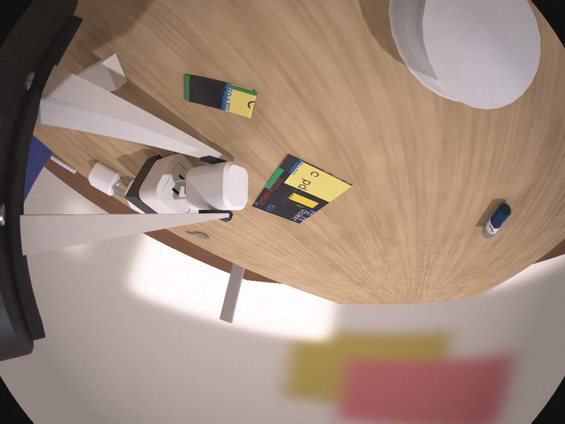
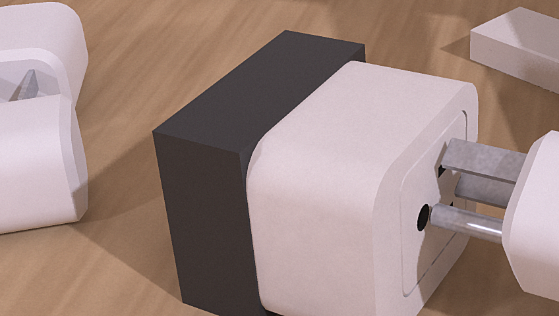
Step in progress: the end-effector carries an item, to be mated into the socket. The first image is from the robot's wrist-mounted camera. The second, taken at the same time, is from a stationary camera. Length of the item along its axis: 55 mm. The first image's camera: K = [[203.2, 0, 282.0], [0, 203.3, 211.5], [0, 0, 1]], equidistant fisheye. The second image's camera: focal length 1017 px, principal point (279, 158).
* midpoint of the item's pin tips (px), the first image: (181, 191)
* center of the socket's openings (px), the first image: (182, 188)
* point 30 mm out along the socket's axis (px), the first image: (210, 185)
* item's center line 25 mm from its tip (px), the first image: (204, 188)
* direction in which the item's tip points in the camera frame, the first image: [-0.93, 0.00, 0.36]
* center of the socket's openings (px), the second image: (435, 202)
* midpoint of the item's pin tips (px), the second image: (443, 188)
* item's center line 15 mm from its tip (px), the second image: (514, 206)
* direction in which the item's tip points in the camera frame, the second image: [-0.85, -0.21, 0.49]
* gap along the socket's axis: 1.4 mm
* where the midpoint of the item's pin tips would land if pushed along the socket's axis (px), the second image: (436, 187)
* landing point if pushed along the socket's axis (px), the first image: (180, 191)
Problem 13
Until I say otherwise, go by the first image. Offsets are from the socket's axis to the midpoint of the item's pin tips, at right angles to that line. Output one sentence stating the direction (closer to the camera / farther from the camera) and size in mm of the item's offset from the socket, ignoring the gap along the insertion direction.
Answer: The item is 2.7 mm closer to the camera.
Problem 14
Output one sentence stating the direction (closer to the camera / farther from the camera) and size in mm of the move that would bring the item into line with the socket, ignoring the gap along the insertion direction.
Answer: Move it 2.7 mm farther from the camera.
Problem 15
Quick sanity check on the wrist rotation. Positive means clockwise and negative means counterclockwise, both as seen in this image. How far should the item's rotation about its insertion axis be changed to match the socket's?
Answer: 30°
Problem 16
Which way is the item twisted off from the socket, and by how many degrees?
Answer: Counterclockwise, 30°
